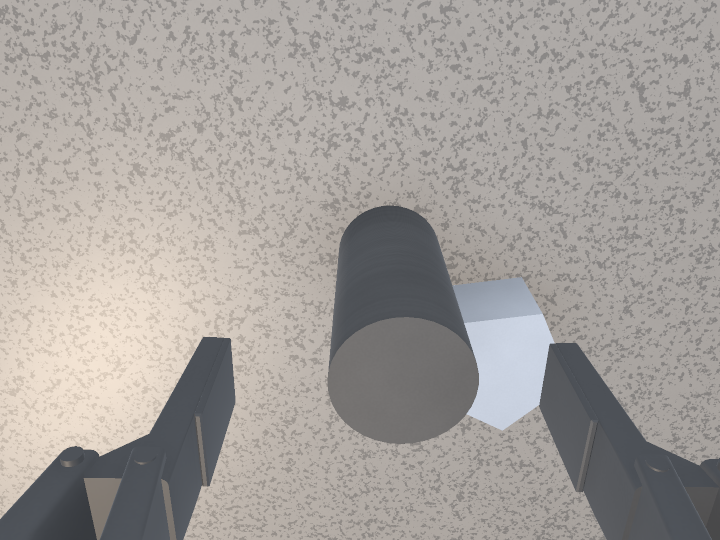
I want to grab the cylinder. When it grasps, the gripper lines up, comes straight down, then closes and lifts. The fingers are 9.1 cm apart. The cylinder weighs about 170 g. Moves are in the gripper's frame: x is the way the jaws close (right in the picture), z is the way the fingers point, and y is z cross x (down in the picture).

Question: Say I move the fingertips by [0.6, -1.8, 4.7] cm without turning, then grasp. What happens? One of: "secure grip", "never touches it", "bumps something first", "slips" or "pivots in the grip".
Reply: slips

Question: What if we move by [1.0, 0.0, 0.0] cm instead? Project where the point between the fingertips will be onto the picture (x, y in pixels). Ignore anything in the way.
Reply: [422, 373]

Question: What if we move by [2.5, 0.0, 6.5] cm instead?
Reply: [445, 279]

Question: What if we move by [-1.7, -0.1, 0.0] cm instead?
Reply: [330, 367]
